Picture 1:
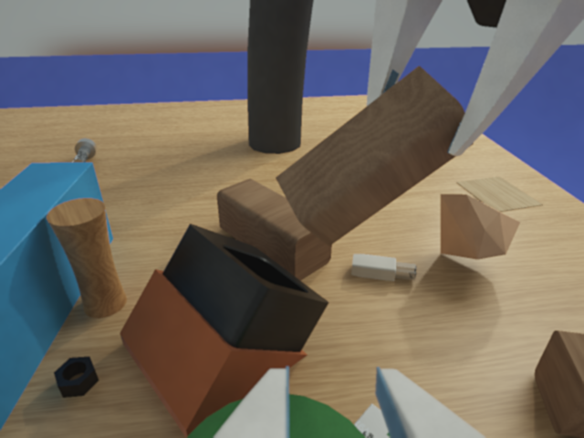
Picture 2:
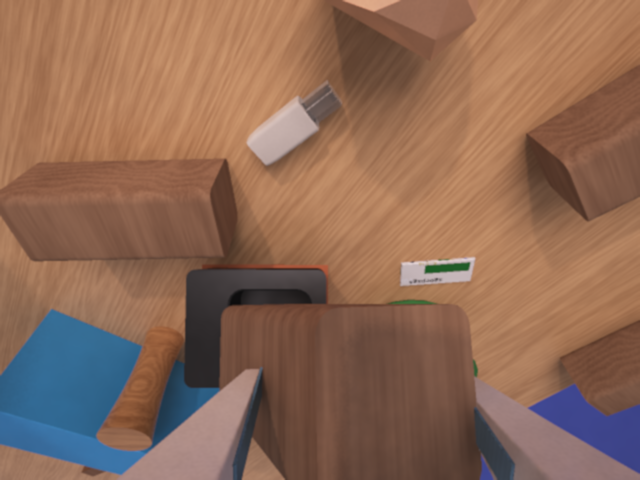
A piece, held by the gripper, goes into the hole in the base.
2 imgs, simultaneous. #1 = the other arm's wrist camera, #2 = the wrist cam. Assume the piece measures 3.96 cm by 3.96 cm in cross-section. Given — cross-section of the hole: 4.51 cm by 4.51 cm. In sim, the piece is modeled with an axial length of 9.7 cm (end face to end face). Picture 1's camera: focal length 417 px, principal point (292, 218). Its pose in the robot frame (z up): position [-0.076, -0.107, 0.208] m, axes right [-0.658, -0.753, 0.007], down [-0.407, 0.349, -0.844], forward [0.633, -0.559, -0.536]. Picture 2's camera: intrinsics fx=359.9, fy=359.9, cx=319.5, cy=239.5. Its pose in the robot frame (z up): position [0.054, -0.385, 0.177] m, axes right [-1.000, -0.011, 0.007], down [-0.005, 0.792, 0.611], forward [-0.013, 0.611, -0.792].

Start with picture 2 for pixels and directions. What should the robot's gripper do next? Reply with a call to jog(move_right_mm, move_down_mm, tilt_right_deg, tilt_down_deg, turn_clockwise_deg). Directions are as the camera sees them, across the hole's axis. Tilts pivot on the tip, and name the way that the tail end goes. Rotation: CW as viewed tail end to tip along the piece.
jog(-3.5, 0.2, -24, 7, 0)
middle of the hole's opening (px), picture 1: (265, 268)
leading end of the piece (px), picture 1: (303, 212)
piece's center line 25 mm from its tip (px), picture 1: (337, 186)
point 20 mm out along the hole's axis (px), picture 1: (281, 239)
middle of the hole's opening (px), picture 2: (269, 331)
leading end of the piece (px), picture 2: (265, 350)
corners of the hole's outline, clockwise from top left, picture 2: (229, 290), (310, 290), (309, 372), (228, 372)
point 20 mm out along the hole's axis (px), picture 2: (264, 339)
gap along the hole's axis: 40.3 mm
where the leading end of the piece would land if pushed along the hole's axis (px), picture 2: (275, 331)
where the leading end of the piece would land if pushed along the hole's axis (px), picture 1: (269, 271)
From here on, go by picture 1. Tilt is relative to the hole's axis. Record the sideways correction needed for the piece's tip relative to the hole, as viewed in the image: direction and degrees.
Right, 23°
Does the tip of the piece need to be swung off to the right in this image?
Yes.
